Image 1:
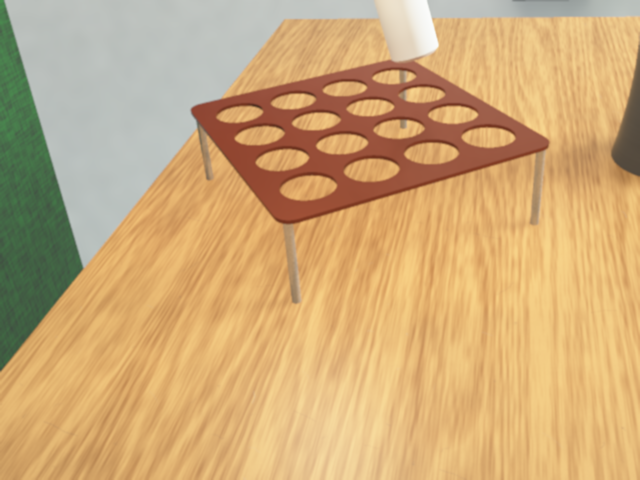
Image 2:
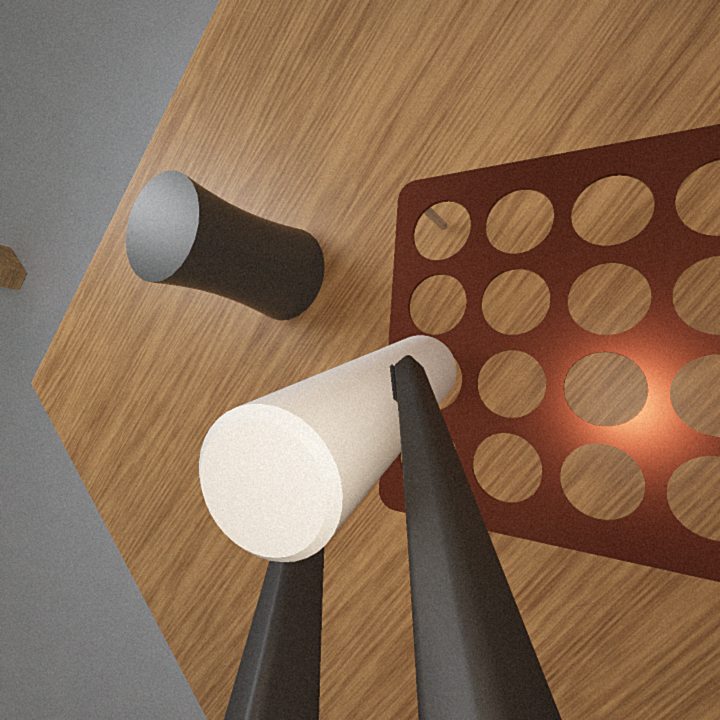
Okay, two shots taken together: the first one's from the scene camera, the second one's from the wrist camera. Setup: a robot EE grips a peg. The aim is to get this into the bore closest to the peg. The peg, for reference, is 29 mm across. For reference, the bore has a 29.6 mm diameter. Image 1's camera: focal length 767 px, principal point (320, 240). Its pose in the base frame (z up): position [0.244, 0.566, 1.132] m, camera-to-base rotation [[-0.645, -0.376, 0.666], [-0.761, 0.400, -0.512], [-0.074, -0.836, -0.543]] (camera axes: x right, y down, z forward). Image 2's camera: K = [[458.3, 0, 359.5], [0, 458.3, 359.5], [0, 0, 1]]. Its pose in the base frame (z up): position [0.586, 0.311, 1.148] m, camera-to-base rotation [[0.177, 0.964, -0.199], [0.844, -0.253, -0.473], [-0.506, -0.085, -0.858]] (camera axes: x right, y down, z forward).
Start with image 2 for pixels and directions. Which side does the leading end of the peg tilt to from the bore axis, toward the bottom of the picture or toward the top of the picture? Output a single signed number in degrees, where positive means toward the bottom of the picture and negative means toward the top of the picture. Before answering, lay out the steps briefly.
Leading end at (422, 369)
50 mm back along its center line: (386, 395)
If it were straight, that would be at (362, 359)
The difference has a component of 32.3 px toward the bottom of the picture
At about 3.1 px/mm, that's 32.3 / 3.1 = 10.4 mm
Its tail end leans asin(10.4 / 50) = 12° that way, so its leading end points toward the top of the picture
Answer: -12
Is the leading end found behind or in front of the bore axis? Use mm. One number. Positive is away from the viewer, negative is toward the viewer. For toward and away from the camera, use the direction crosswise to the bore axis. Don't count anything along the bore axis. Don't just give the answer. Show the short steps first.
Image 2: leading end at (422, 369), bore at (431, 379)
Image 1: leading end at (415, 55), bore at (421, 93)
Let g be the gap along the axis, d the offset away from image 2's camera, and s the offset downward in image 2
s ≈ -3.8 mm
In image 2 it looks 4.4 mm out along the axis: 0.37 g + 0.93 d + 0.02 s = 4.4
In image 1 it looks 22.5 mm out along the axis: 0.92 g + 0.16 d + 0.35 s = 22.5
Solving: g = 26.9 mm, d = -5.9 mm
Answer: -5.9
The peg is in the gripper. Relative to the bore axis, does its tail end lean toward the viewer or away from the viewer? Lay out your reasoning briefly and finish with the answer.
Leading end at (422, 369)
50 mm back along its center line: (386, 395)
If it were straight, that would be at (362, 359)
The difference has a component of 26.3 px toward the viewer
At about 2.72 px/mm, that's 26.3 / 2.72 = 9.7 mm
Its tail end leans asin(9.7 / 50) = 11° that way, so its leading end points away from the viewer
Answer: toward
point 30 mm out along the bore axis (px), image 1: (421, 46)
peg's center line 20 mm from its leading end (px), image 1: (406, 23)
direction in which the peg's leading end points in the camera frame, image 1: [0.32, 0.86, 0.40]
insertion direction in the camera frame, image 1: [0.07, 0.84, 0.54]
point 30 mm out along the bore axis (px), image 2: (405, 375)
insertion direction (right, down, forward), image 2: [0.51, 0.08, 0.86]
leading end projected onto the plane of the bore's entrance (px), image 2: (444, 373)
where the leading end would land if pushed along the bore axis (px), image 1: (415, 96)
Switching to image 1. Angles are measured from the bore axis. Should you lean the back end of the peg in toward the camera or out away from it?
toward
